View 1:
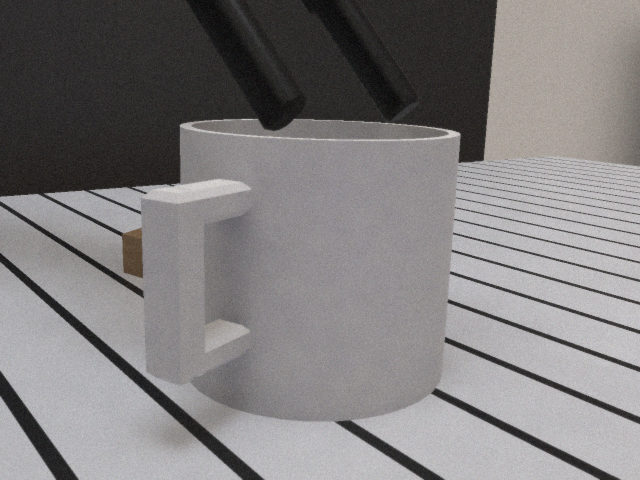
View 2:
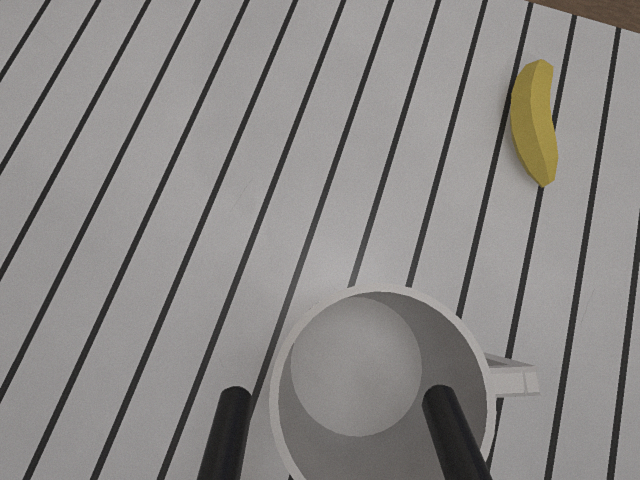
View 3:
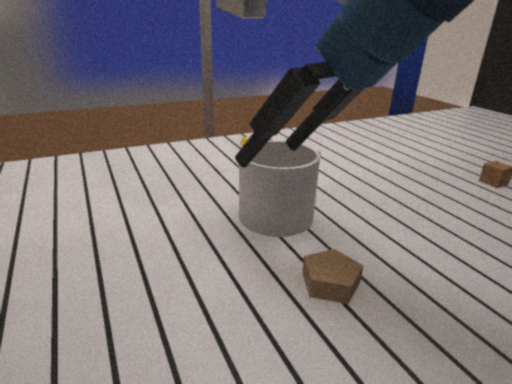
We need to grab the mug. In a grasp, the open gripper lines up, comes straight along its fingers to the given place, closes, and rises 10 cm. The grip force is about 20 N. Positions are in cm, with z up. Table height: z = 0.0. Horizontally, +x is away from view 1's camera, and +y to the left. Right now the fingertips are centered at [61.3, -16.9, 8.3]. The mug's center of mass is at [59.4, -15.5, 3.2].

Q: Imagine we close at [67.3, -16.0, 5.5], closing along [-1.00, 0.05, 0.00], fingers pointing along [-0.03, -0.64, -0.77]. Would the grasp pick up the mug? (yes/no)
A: no
